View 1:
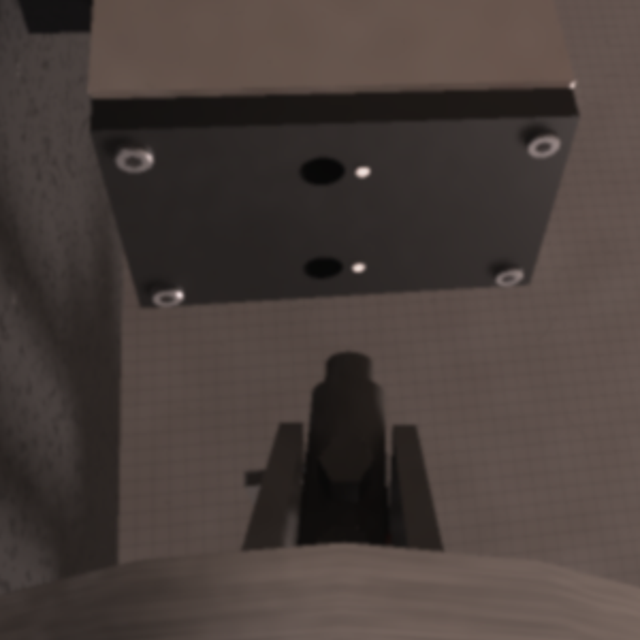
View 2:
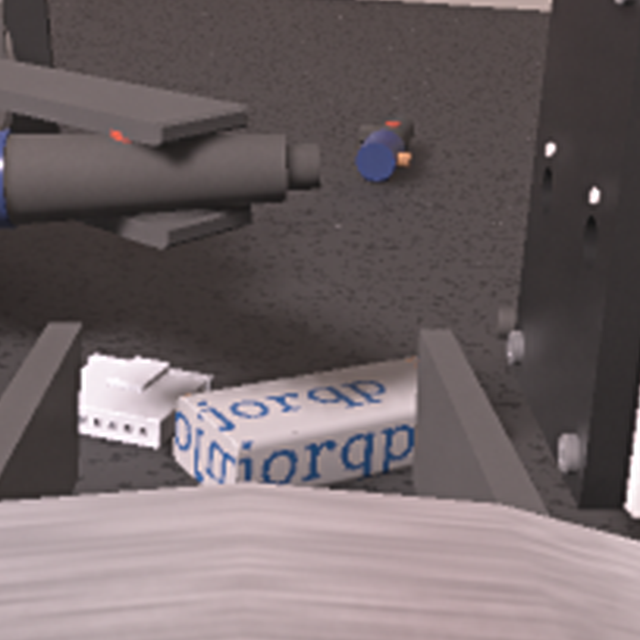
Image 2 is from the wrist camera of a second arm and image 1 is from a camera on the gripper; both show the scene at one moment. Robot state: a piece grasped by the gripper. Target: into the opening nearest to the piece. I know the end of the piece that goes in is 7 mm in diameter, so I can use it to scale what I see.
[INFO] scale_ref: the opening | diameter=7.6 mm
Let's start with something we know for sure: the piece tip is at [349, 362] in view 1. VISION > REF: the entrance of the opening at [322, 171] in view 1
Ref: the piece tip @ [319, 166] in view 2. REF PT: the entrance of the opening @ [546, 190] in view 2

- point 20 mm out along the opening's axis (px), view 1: [330, 273]
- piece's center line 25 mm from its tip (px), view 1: [343, 527]
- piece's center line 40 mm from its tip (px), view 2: [51, 177]
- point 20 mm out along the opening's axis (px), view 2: [420, 182]
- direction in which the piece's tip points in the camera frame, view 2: [0.99, -0.04, 0.11]
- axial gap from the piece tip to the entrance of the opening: 35.7 mm
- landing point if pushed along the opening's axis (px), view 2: [547, 180]
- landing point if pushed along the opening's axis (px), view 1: [332, 171]
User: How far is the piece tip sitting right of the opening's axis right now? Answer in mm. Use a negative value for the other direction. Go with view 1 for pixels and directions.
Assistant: 1.6
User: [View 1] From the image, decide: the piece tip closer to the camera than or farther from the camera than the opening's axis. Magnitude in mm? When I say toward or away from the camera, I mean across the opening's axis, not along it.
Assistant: farther, 0.1 mm
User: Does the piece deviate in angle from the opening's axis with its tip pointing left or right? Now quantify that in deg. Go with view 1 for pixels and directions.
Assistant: right, 6°
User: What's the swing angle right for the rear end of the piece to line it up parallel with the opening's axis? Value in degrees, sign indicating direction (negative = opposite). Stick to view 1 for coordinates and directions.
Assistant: 6
